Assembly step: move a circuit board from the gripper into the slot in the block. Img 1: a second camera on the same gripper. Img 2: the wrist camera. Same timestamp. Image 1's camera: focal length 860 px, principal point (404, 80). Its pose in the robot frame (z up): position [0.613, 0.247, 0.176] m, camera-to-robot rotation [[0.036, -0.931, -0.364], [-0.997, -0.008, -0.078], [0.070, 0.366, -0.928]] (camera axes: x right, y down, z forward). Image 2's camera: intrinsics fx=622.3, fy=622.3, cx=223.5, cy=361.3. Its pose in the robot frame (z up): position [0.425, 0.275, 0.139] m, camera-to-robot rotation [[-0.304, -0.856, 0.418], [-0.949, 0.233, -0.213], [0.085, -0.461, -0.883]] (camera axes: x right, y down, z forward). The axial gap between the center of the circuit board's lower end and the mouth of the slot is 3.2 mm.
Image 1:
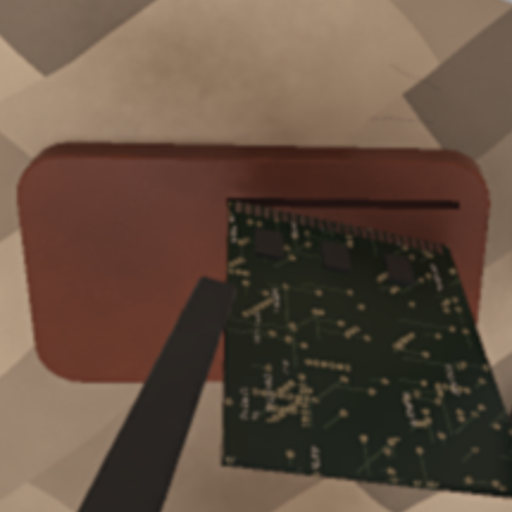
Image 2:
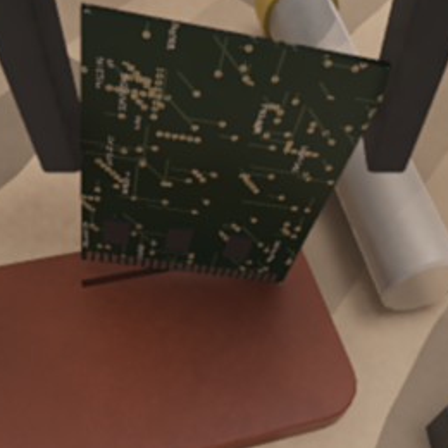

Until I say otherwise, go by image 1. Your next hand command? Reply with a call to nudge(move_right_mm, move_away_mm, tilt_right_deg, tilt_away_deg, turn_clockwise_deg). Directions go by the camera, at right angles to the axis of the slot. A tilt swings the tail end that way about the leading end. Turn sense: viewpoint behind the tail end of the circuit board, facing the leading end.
nudge(0.5, -3.7, -6, -5, -17)
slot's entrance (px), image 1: (344, 203)
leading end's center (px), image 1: (342, 225)
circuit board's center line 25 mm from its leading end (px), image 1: (355, 300)
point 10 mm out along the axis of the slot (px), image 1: (344, 227)
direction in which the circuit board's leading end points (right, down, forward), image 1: [-0.17, -0.44, 0.88]
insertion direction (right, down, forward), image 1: [-0.07, -0.37, 0.93]
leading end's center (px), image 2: (184, 269)
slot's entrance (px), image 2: (181, 265)
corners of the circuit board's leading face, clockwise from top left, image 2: (83, 254), (279, 278), (279, 283), (83, 260)
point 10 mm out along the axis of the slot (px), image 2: (182, 240)
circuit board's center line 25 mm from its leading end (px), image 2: (201, 206)
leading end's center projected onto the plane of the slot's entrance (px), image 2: (184, 277)
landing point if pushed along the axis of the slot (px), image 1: (342, 218)
